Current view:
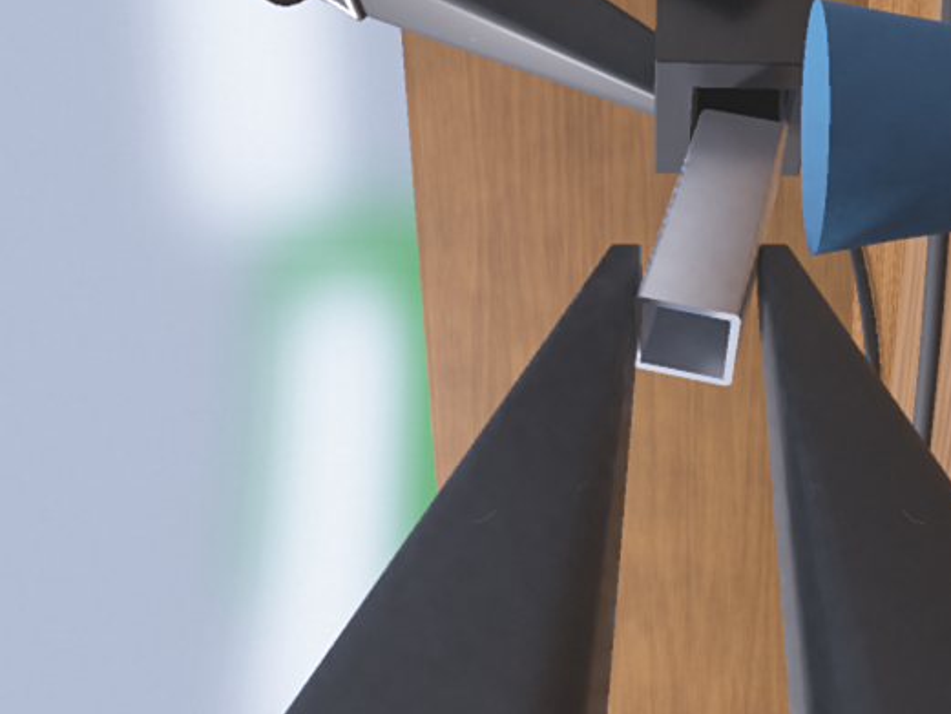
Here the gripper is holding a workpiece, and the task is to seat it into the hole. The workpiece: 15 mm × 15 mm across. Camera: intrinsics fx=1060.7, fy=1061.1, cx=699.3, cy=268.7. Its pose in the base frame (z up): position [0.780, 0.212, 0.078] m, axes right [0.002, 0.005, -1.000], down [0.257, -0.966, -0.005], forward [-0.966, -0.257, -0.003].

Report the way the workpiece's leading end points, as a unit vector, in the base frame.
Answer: [-0.87, 0.46, -0.20]

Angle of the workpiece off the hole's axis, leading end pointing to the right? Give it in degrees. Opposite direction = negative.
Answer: 10

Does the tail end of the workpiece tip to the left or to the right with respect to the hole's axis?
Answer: Left

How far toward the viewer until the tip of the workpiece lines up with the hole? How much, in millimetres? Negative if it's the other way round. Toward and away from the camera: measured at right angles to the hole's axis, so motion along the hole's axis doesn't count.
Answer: 1.6

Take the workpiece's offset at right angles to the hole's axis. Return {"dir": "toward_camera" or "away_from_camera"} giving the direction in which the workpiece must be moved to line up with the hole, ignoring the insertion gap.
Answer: {"dir": "toward_camera"}

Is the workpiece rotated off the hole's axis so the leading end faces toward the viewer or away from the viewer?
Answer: Away

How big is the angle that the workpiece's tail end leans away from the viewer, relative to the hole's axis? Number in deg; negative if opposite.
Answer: -21

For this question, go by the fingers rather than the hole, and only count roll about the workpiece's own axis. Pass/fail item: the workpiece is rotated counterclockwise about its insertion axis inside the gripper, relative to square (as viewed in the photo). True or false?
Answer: False

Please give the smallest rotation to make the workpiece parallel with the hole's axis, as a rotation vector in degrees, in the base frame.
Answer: [9, 8, -20]

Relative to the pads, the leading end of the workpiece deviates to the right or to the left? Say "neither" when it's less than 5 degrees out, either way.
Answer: Right
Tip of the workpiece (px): [740, 151]
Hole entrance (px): [740, 118]
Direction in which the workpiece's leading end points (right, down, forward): [0.20, -0.66, 0.72]
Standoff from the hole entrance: 5.8 mm
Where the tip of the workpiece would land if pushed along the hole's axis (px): [739, 123]
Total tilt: 23 degrees
